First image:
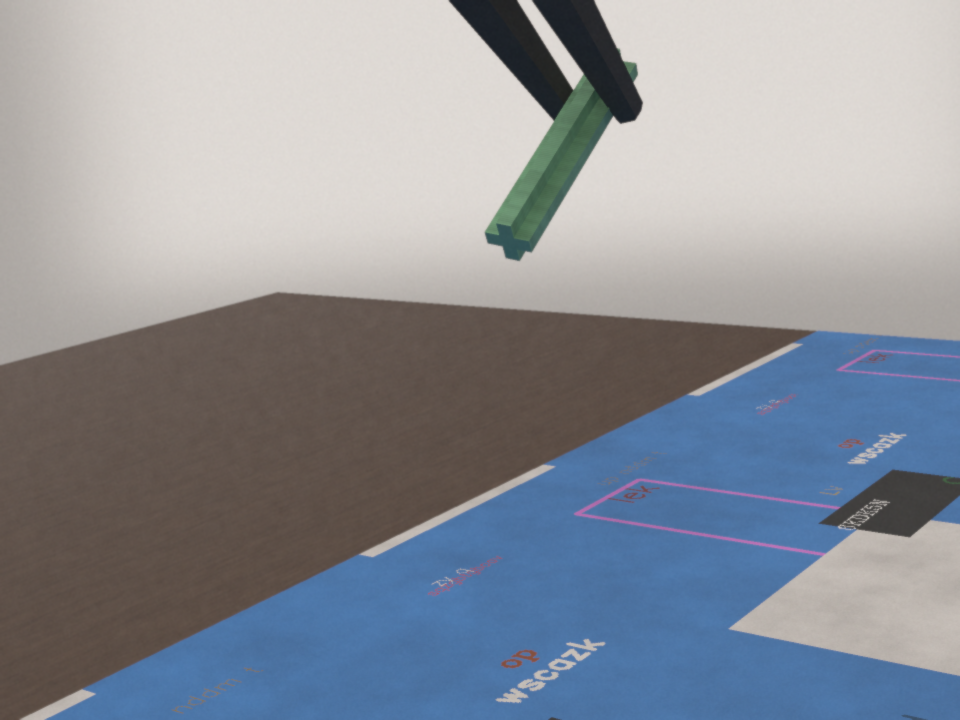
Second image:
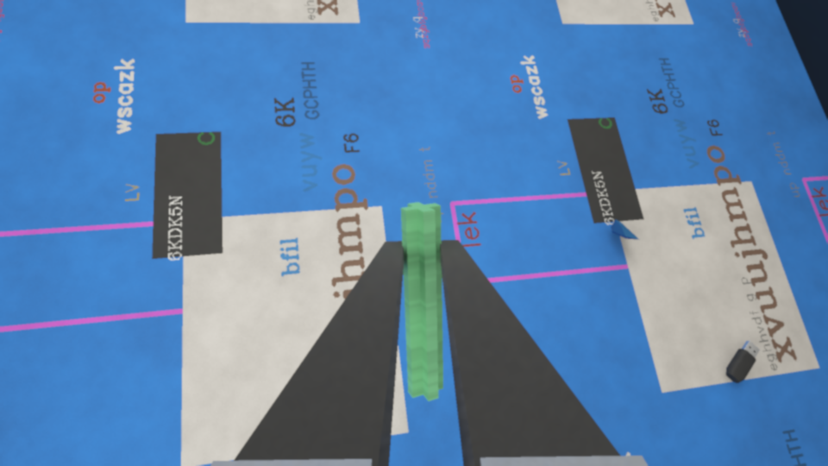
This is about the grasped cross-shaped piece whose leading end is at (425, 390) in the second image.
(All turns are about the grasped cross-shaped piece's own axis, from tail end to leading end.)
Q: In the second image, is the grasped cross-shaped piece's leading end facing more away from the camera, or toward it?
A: away
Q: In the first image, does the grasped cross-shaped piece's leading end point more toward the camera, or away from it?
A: toward
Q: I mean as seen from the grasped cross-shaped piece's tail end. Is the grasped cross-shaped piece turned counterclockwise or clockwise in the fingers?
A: counterclockwise
